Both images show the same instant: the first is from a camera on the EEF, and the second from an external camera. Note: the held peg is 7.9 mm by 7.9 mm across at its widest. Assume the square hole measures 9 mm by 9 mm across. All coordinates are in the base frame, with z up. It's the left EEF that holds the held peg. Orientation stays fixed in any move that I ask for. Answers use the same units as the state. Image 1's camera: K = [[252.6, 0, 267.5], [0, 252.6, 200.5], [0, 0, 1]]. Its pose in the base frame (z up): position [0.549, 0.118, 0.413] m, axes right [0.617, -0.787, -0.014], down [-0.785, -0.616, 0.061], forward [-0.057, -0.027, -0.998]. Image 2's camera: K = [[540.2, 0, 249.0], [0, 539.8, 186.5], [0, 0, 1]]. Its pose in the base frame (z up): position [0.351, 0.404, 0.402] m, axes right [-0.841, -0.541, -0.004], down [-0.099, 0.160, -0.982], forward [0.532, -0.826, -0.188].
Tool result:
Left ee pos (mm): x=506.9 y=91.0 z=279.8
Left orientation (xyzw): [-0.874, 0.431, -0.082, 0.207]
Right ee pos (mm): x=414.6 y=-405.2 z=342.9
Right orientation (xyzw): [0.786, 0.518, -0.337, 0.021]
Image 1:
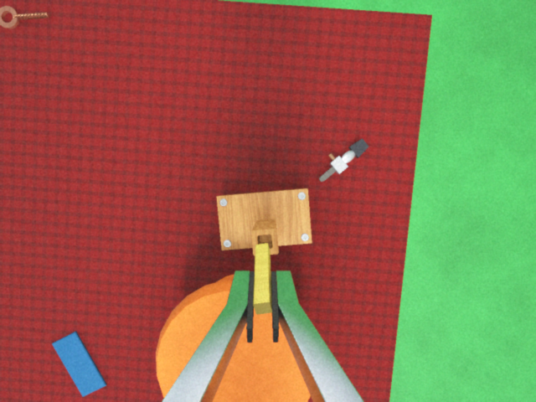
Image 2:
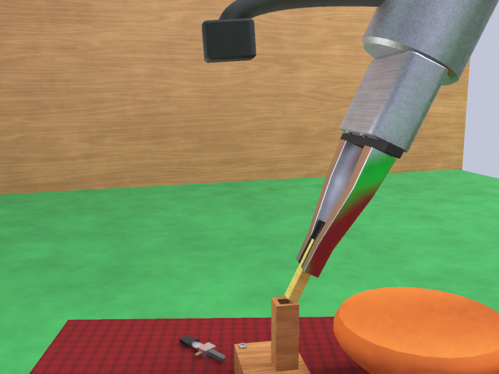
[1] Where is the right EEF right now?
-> x=414.6 y=-405.2 z=342.9
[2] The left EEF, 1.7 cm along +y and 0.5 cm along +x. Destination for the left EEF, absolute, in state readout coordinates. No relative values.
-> x=511.9 y=108.0 z=279.8
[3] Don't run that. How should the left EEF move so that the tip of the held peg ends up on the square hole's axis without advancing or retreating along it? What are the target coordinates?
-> x=510.6 y=92.3 z=279.8
